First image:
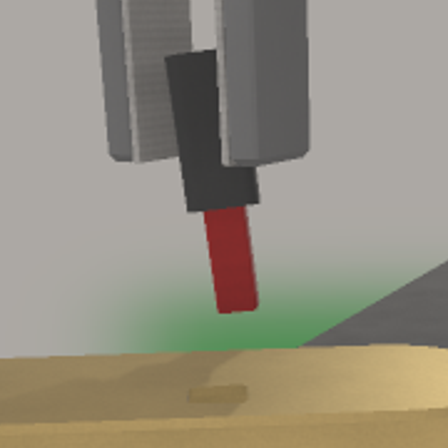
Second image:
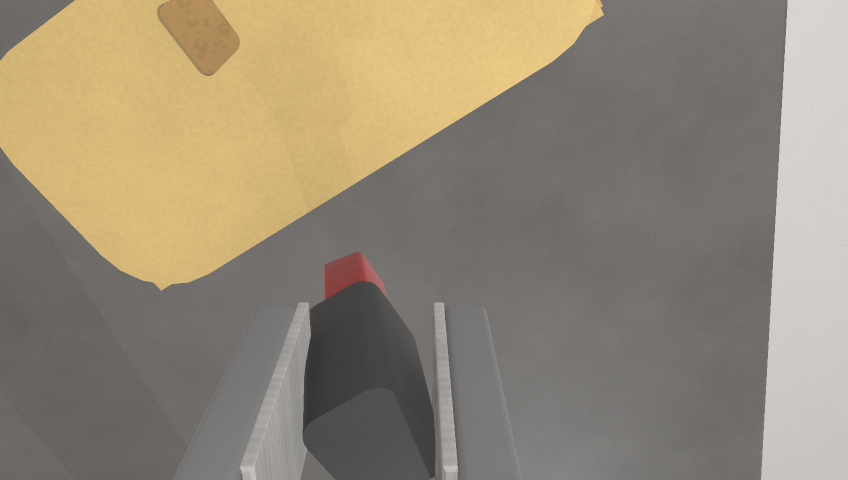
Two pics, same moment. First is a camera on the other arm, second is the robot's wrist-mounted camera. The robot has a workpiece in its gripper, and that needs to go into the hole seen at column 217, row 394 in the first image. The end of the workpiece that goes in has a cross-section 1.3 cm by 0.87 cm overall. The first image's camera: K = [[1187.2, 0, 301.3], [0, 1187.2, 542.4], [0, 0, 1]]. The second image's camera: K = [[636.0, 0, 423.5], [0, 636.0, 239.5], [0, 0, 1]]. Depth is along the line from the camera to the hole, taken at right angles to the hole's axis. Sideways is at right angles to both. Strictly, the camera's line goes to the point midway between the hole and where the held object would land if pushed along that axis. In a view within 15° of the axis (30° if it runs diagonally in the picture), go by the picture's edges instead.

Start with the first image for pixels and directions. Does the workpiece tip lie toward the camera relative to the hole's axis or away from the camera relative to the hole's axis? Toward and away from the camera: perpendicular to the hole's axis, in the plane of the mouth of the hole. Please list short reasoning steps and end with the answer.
The first image: tip at (239, 309), hole at (217, 394)
The second image: tip at (355, 277), hole at (201, 30)
Let g be the gap along the axis, d the offset away from the first image's camera, and s the offset to the right in the first image
s ≈ 4.9 mm
In the first image it looks 18.0 mm out along the axis: 0.98 g + 0.22 d = 18.0
In the second image it looks 56.1 mm across the axis (down is positive): 0.98 d + 0.17 s = 56.1
Solving: g = 5.7 mm, d = 56.4 mm
=> away

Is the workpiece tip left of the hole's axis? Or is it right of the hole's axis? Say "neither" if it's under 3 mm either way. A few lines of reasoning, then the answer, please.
Tip at (239, 309), hole at (217, 394)
Gap along the axis ≈ 5.8 mm
Pushed straight in, it lands at (240, 335)
Its miss has a component of 25.4 px right
Scale that way ≈ 5.13 px/mm
Offset = 25.4 / 5.13 = 5.0 mm
=> right

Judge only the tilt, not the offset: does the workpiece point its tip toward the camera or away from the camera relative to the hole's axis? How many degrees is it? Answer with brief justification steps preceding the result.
If it were straight, the workpiece would be seen about 81° from end-on
It's seen about 84° from end-on
Its tail end leans 84 - 81 = 3° away from the camera, so its tip points toward the camera
=> 3° toward

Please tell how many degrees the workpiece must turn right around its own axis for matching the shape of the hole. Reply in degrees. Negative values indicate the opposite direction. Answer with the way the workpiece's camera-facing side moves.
2

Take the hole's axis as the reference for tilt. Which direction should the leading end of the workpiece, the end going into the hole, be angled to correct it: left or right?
left
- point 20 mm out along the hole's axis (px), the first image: (211, 277)
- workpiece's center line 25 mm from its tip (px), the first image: (222, 189)
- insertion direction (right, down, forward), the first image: [0.03, 0.94, 0.34]
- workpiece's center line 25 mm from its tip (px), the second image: (363, 344)
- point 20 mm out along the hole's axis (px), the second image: (166, 47)
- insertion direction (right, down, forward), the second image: [-0.04, -0.43, 0.90]
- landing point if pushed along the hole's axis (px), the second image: (357, 265)

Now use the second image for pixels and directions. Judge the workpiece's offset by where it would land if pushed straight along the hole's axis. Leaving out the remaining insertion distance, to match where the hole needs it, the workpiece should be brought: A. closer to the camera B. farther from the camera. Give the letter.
A

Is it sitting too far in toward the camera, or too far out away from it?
Too far out away from it

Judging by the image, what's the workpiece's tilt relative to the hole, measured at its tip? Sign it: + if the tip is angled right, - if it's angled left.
-5°

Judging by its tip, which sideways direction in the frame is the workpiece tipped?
Left
